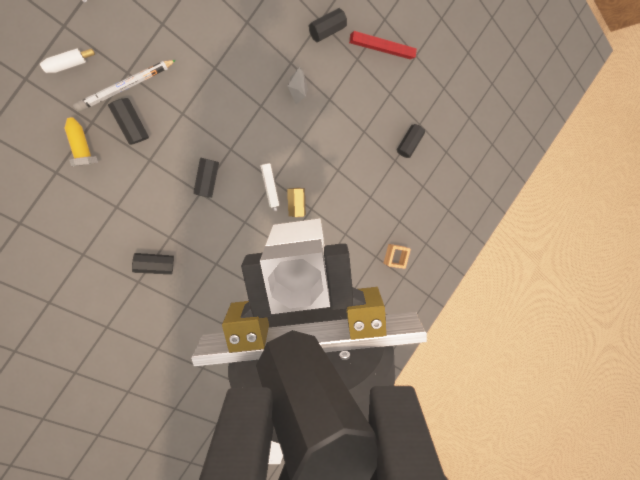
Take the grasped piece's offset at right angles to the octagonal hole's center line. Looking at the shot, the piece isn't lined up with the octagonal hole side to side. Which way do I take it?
Left
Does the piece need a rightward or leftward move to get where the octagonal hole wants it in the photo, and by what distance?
Leftward, 0.7 mm
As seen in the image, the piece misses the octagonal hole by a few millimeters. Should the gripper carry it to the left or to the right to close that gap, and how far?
To the left, 0.7 mm
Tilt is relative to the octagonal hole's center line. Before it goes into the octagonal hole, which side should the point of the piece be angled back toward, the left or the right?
It should be angled back toward the right.
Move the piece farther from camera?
No
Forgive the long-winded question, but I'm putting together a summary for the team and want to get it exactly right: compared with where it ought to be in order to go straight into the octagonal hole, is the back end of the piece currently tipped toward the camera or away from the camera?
Toward
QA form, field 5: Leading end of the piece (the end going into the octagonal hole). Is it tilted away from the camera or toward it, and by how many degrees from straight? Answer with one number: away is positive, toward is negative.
4°
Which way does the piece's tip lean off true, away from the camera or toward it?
Away
